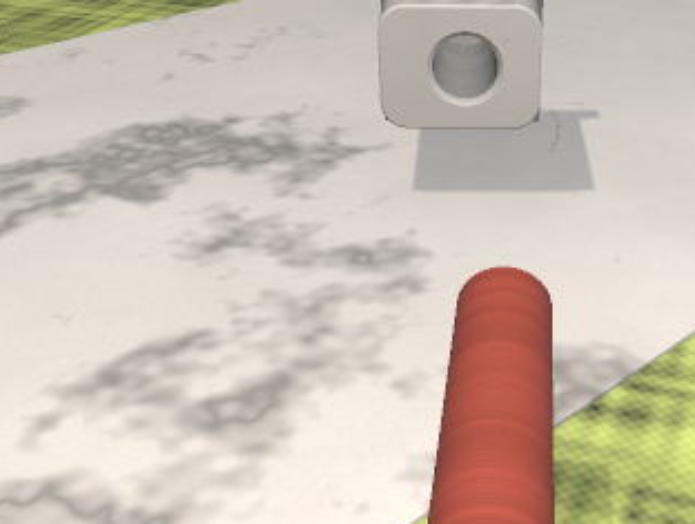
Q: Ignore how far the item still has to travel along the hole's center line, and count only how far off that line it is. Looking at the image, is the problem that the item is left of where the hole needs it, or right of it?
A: It's right of it.

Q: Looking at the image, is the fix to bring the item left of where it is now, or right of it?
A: The fix is to bring it left.

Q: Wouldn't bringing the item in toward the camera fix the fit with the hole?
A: Yes

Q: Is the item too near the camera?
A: No

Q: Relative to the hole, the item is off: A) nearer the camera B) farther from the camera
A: B

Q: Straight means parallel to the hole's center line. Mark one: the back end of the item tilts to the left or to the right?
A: left
